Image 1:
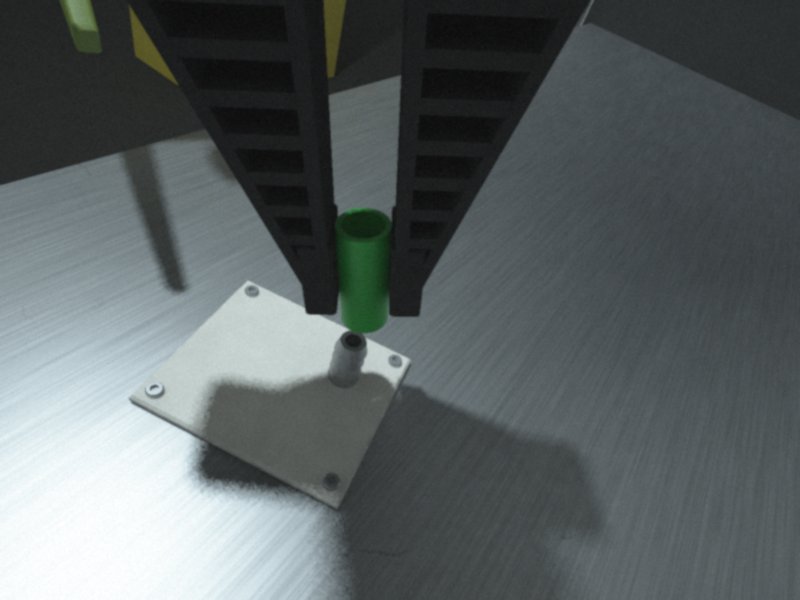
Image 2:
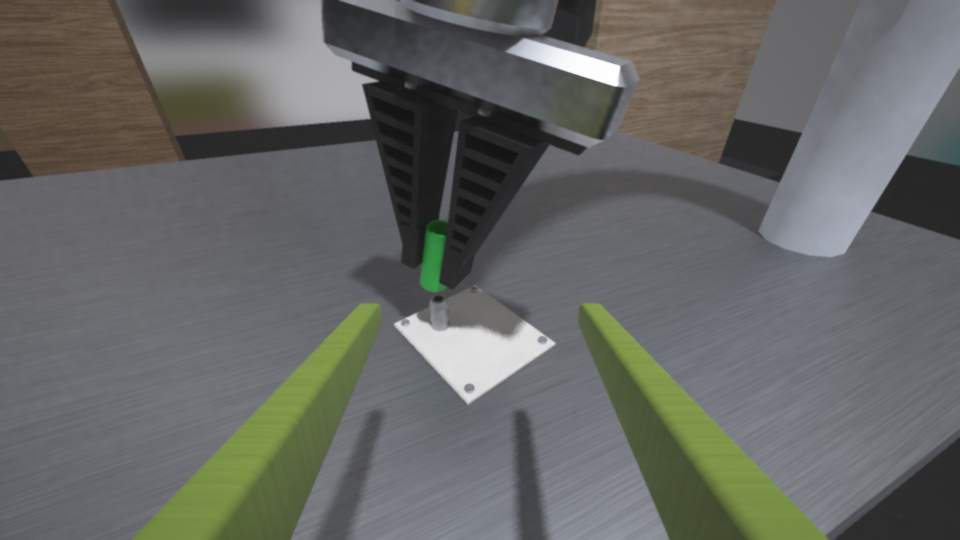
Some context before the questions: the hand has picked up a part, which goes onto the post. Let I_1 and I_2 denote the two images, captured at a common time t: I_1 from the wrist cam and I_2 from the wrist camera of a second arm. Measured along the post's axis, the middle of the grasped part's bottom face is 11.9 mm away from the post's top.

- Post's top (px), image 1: (353, 340)
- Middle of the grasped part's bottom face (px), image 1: (364, 315)
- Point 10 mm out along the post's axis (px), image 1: (359, 322)
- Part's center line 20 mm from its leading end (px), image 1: (364, 271)
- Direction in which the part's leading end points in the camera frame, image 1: [-0.04, 0.69, 0.72]
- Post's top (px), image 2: (438, 298)
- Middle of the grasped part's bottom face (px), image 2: (433, 282)
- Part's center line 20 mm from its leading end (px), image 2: (437, 255)
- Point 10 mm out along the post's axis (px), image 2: (437, 284)
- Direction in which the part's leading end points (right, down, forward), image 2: [-0.19, 0.76, 0.62]
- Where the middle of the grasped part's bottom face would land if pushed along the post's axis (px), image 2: (435, 299)
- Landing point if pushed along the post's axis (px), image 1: (357, 338)
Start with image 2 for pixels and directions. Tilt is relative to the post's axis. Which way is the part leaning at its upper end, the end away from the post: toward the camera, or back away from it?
Toward the camera
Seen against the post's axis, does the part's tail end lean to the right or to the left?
Right
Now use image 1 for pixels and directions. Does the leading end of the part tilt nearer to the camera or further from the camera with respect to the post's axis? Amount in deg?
3 degrees further
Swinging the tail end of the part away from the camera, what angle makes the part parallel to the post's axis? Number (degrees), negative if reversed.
3
